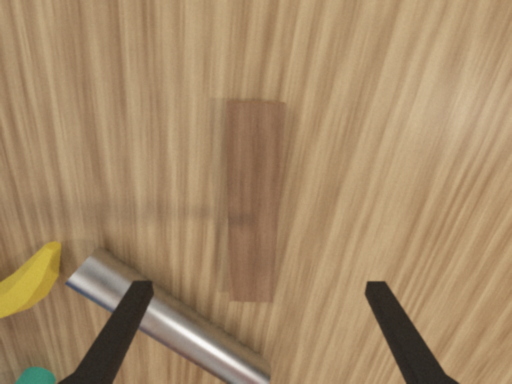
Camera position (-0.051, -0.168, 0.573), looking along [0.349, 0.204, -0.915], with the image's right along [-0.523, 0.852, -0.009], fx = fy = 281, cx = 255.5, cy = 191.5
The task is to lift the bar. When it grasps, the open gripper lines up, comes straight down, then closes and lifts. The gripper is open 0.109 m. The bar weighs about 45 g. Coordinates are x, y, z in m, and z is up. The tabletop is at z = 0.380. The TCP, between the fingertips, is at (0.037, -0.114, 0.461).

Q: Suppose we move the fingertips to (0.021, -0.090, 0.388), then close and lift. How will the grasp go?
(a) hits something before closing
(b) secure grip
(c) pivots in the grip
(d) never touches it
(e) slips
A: b

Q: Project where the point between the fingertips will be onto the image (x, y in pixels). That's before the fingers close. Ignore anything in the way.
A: (297, 216)

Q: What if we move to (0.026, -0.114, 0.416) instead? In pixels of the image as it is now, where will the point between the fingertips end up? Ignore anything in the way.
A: (267, 226)

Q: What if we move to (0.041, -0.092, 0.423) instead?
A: (284, 263)

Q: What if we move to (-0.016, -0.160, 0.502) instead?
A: (219, 201)

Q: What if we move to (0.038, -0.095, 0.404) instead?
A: (280, 242)

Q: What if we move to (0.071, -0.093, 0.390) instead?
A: (258, 262)

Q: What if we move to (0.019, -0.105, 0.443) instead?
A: (289, 249)

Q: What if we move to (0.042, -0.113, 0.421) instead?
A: (255, 247)

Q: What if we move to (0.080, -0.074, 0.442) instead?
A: (276, 334)
